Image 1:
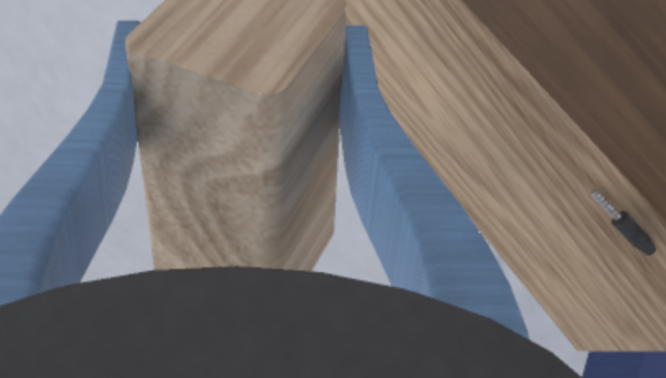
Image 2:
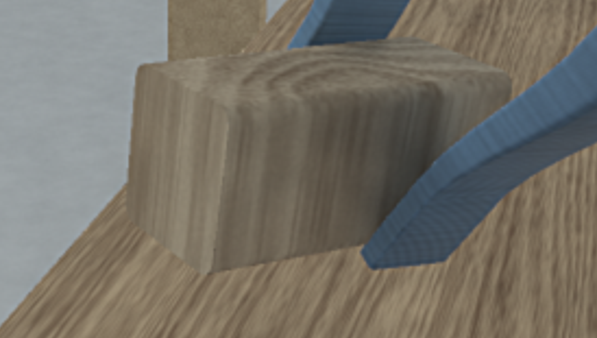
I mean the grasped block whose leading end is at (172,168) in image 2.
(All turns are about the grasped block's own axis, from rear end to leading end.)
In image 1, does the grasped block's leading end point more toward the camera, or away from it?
Away
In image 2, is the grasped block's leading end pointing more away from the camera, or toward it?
Toward
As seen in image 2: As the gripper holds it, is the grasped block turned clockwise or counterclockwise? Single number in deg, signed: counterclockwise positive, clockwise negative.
28
